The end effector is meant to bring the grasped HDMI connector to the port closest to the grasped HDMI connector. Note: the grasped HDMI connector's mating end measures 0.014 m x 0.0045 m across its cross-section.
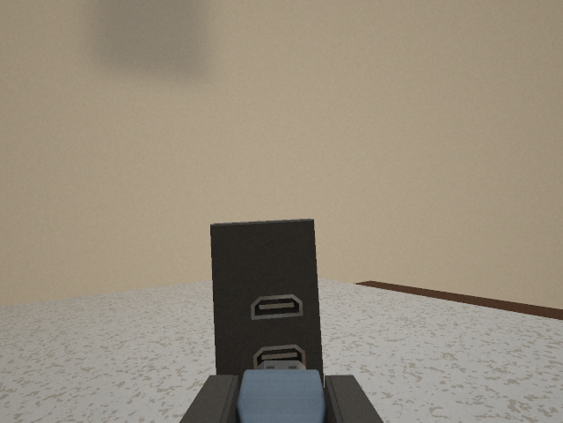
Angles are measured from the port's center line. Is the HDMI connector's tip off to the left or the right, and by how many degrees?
The right, 5°

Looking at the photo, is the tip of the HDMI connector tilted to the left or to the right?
To the right.

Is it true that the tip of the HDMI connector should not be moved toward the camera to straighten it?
Yes

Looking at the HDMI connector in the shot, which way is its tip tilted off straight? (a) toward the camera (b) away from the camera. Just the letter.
a

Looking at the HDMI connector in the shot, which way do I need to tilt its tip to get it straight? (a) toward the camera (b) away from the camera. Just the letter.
b

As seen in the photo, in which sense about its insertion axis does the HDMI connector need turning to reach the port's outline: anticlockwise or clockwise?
anticlockwise

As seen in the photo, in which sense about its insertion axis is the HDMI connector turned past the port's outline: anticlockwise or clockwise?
clockwise
